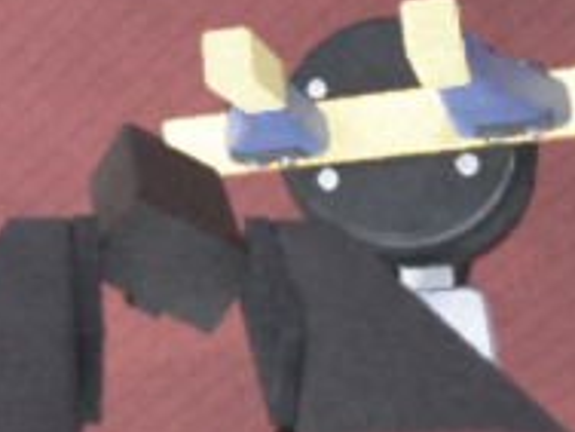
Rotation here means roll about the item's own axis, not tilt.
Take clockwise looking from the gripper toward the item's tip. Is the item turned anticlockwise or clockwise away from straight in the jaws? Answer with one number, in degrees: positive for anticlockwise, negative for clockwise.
-29.5
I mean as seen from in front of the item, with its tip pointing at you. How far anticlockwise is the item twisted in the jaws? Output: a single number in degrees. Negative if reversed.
29.5
